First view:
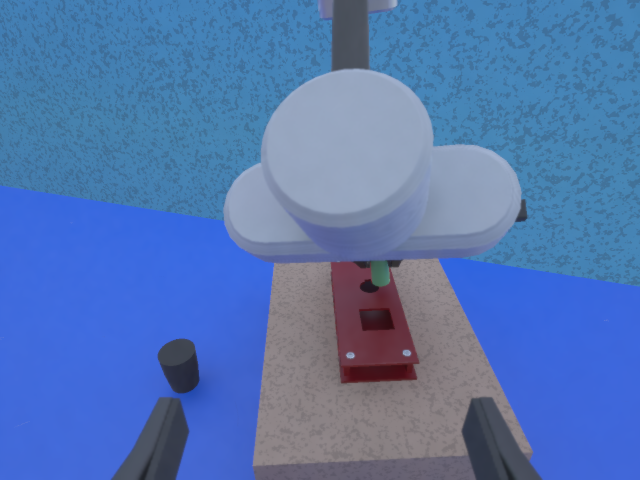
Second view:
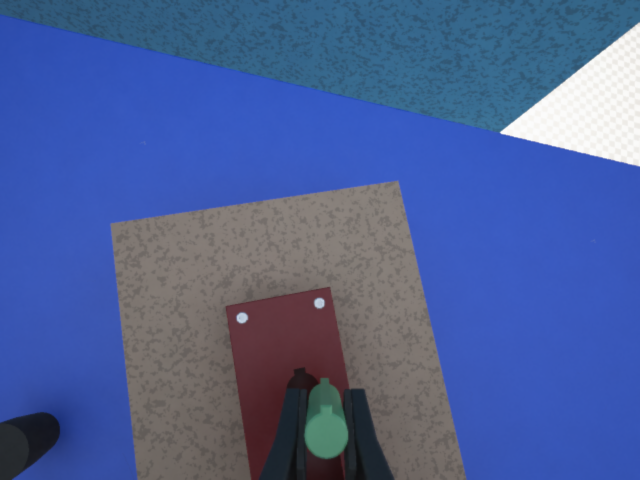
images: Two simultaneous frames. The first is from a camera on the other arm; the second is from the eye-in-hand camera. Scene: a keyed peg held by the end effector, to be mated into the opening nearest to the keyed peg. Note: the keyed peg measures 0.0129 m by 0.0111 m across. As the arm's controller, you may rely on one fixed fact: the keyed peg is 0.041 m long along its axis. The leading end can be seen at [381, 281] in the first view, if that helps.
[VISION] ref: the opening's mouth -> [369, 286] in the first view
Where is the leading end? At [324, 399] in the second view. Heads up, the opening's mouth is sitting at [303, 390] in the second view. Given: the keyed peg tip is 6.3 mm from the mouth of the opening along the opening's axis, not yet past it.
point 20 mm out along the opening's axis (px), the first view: [370, 261]
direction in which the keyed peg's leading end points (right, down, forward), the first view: [0.14, 0.85, 0.51]
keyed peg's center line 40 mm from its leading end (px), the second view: [326, 434]
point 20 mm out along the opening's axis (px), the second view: [307, 402]
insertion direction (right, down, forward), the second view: [-0.12, 0.18, 0.98]
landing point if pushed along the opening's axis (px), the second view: [322, 395]
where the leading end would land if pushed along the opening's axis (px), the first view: [380, 289]

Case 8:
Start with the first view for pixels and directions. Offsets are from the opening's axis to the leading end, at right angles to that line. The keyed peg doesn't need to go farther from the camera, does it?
Yes, it does.

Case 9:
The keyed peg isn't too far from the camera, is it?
No, it isn't.

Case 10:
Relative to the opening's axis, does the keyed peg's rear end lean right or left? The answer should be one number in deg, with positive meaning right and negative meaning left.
-7

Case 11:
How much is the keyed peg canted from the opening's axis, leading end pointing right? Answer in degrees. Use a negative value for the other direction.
7

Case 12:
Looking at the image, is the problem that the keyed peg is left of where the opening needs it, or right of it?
It's right of it.

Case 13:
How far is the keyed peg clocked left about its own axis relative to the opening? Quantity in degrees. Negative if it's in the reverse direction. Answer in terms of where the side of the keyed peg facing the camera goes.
11

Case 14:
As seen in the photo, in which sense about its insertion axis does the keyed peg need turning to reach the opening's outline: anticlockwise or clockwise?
anticlockwise

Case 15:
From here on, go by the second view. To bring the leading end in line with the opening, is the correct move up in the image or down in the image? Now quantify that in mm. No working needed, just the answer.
up, 1.9 mm

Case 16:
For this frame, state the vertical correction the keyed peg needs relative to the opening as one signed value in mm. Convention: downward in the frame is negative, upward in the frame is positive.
+1.9 mm

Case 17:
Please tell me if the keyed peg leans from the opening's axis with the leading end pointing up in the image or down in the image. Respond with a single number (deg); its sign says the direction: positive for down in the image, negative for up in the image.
-1
